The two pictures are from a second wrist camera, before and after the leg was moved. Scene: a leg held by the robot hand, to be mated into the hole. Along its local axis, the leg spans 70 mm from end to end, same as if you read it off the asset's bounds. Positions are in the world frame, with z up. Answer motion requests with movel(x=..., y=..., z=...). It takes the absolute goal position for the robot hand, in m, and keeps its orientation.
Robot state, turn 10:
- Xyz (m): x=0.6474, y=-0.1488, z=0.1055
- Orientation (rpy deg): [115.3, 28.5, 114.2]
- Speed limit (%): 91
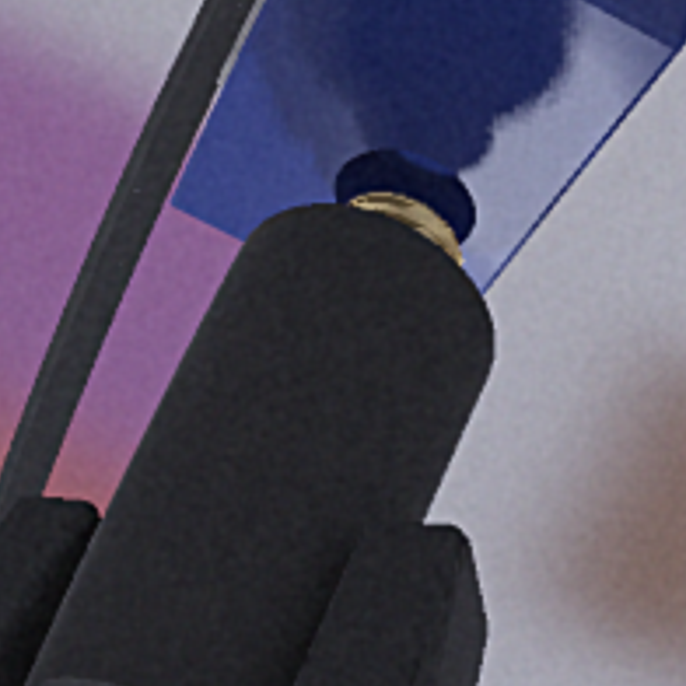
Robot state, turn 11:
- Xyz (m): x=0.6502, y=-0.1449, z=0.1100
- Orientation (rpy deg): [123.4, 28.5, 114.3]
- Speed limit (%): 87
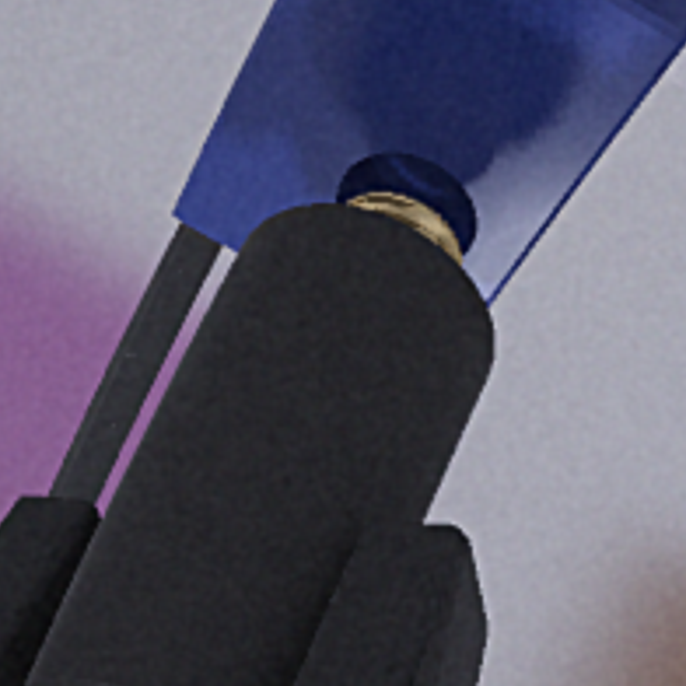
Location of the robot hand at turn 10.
x=0.6474, y=-0.1488, z=0.1055

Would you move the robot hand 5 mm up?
movel(x=0.6502, y=-0.1449, z=0.1150)
